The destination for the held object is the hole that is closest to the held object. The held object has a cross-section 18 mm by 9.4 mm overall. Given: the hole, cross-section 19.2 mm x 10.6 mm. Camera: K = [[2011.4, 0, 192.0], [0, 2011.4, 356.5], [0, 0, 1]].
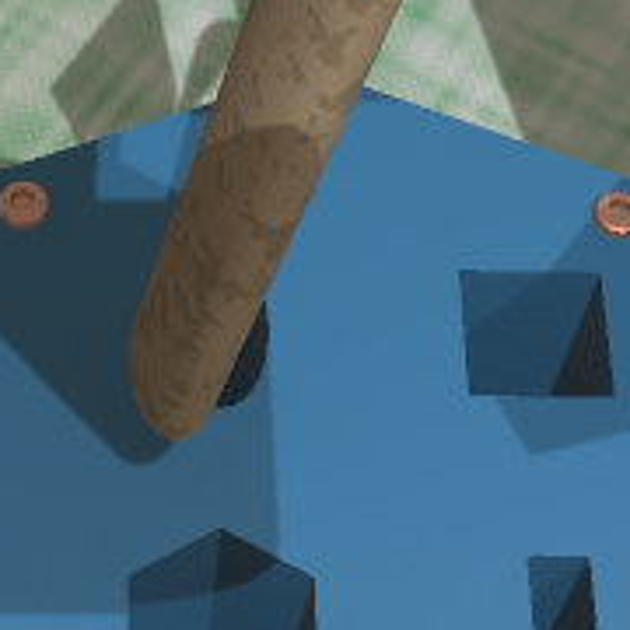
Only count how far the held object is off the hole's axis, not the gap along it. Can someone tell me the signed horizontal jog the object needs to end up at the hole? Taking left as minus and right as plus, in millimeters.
+4.2 mm
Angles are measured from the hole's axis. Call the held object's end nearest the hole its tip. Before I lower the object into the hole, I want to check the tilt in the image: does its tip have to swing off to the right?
Yes
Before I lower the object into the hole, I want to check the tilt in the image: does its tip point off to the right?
No
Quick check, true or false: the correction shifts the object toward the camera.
False
